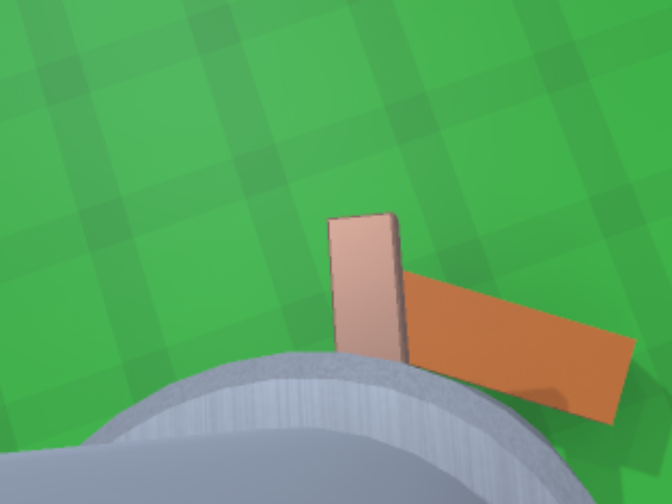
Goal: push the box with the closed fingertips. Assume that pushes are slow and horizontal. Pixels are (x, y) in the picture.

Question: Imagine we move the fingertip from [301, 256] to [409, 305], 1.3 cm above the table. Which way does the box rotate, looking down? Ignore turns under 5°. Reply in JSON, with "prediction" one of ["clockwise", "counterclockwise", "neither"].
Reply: {"prediction": "neither"}
